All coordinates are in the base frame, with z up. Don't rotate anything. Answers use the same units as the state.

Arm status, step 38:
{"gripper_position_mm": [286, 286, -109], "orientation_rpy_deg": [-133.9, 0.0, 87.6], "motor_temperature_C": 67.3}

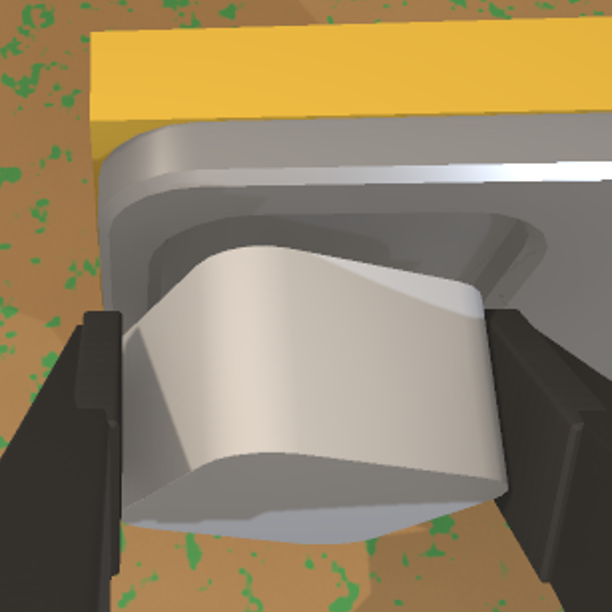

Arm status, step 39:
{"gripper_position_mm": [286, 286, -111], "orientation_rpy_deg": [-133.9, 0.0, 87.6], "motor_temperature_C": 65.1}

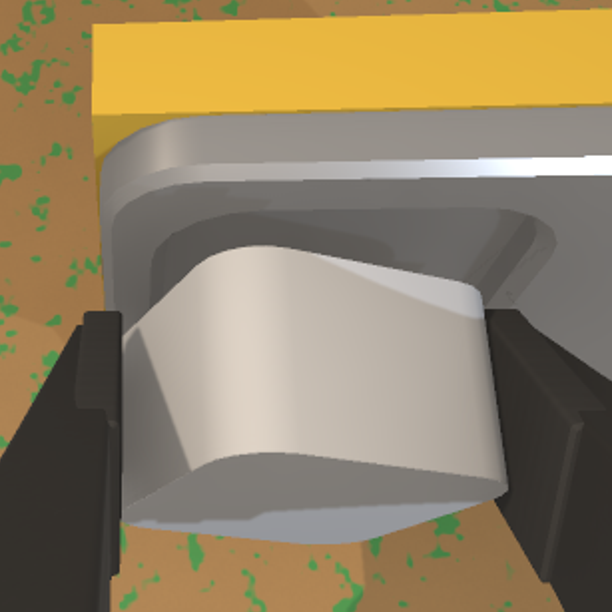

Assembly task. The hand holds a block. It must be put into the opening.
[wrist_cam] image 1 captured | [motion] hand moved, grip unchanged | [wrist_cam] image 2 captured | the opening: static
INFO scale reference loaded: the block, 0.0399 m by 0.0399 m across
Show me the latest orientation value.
[-133.9, 0.0, 87.6]

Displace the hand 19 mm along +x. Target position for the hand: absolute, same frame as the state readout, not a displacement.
[305, 286, -111]
